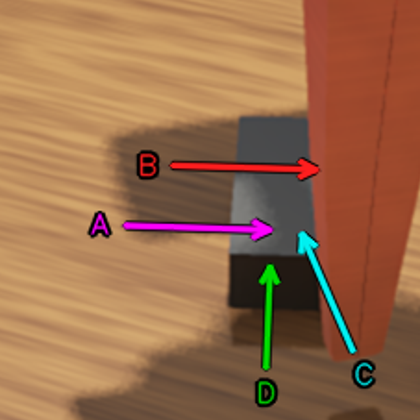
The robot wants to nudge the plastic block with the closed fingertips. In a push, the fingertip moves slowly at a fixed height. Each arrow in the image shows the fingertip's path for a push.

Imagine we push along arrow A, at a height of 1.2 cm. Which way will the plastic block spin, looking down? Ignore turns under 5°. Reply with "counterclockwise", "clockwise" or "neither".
counterclockwise
